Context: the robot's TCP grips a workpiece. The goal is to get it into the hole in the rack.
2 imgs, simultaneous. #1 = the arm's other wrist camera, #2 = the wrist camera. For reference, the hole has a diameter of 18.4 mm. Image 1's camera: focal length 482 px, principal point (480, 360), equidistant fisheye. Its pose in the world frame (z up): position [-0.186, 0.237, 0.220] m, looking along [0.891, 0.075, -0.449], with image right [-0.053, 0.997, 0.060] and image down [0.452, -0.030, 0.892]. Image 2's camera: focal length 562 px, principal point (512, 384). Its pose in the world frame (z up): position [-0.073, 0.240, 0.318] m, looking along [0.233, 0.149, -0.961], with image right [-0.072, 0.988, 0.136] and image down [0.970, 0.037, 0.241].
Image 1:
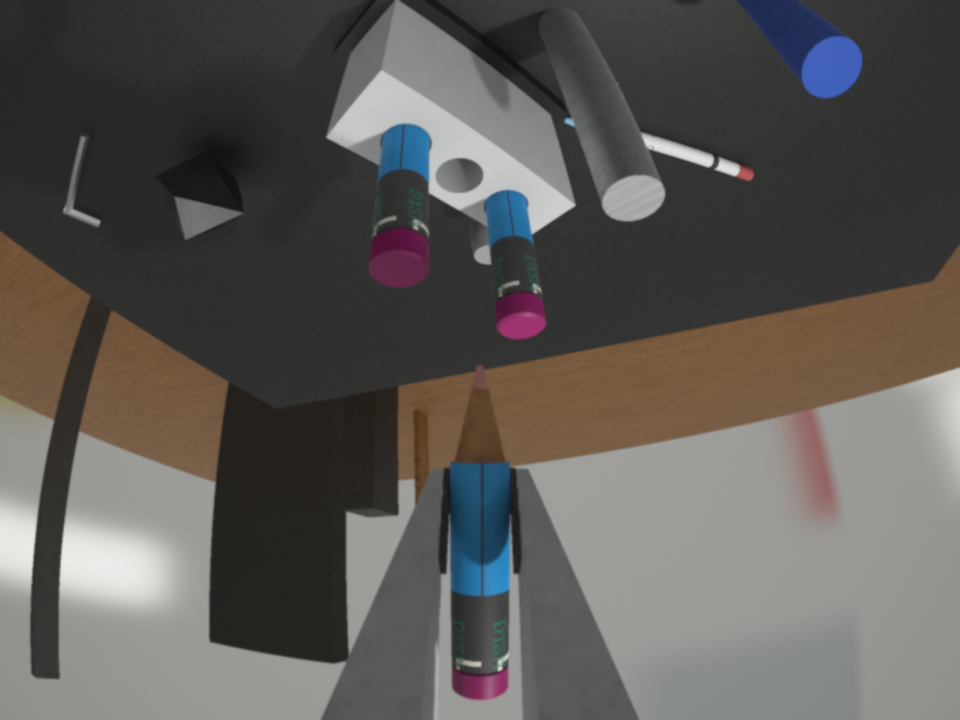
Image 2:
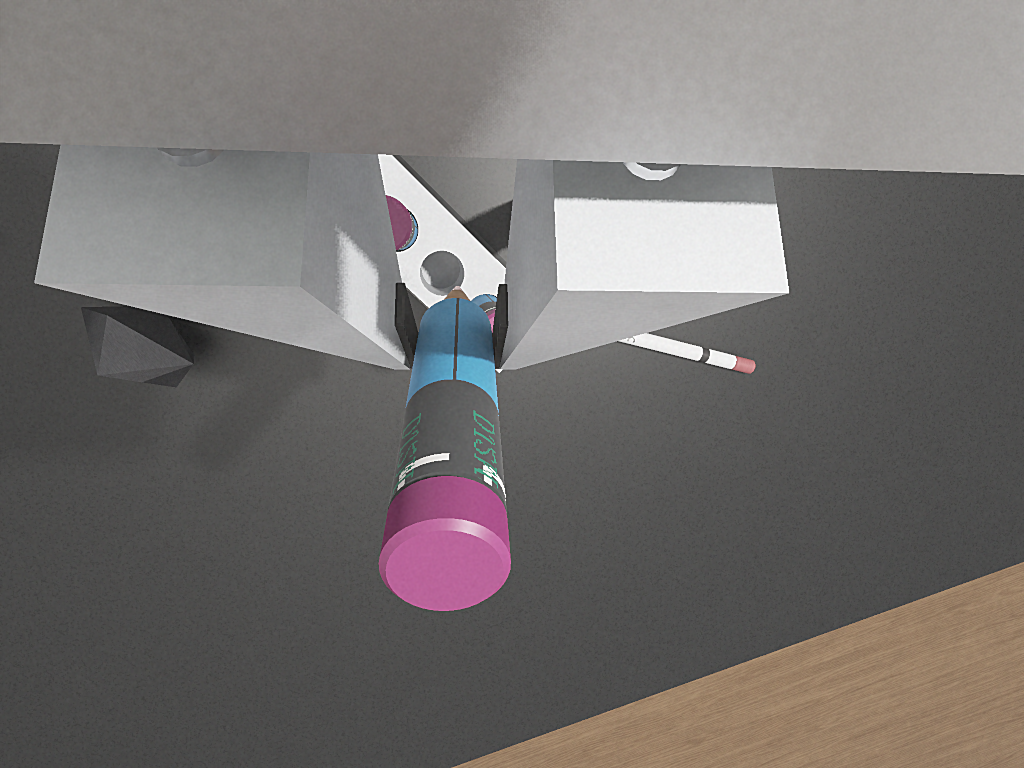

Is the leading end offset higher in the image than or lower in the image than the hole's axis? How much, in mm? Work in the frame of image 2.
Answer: 0 mm
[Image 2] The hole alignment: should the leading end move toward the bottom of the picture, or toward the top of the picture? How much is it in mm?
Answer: 0 mm
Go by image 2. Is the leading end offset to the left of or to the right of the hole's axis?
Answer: right
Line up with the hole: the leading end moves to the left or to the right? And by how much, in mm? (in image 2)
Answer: left, 3 mm
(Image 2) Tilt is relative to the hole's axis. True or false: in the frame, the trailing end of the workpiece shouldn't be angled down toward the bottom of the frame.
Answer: True
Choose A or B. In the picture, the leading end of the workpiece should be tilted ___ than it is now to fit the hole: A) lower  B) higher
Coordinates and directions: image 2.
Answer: A
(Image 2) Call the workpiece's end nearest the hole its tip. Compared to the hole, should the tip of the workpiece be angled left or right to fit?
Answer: Left.
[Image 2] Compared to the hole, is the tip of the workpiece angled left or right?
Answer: Right.
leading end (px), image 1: (480, 365)
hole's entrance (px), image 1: (459, 176)
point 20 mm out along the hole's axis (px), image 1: (461, 212)
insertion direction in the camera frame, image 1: [-0.06, -0.89, 0.45]
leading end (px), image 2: (457, 288)
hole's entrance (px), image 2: (442, 273)
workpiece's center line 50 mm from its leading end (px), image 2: (453, 380)
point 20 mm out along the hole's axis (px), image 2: (443, 276)
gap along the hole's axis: 80 mm
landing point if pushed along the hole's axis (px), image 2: (449, 273)
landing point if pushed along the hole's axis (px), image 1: (467, 176)
